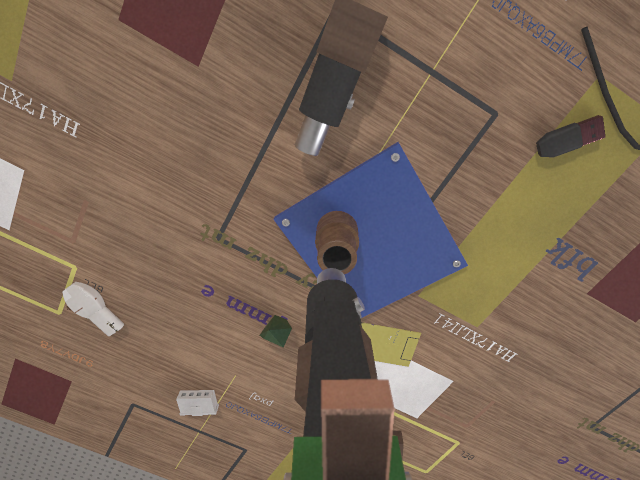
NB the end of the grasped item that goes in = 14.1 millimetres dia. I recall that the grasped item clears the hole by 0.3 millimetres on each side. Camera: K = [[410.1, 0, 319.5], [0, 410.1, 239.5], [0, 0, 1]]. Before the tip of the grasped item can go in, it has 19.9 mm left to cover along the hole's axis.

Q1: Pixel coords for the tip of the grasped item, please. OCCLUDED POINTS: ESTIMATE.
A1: x=331, y=280
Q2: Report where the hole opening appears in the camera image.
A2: x=337, y=258
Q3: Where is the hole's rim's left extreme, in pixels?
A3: x=323, y=258
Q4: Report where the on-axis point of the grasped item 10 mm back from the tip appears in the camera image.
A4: x=331, y=291
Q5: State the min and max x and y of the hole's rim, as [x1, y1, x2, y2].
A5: [323, 246, 350, 270]
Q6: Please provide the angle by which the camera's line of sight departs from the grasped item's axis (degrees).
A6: 31
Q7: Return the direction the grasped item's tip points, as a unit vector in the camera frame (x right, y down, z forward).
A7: [0.00, -0.42, 0.91]
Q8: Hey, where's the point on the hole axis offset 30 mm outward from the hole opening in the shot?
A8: x=336, y=290
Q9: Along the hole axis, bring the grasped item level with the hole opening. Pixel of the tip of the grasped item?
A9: x=331, y=260
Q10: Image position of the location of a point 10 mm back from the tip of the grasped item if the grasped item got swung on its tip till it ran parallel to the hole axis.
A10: x=331, y=291
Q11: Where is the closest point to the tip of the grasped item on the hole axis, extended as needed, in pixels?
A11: x=337, y=278
